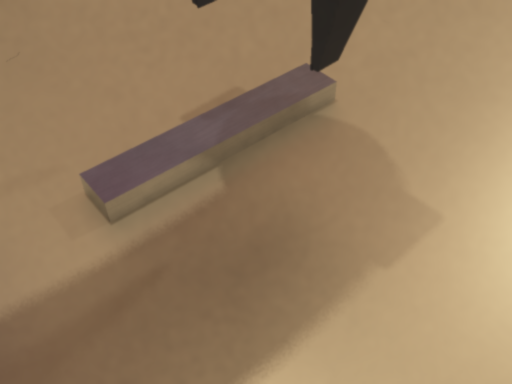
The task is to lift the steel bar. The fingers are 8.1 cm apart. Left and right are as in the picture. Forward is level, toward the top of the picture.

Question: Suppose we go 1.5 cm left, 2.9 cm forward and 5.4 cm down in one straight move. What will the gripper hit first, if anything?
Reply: Nothing
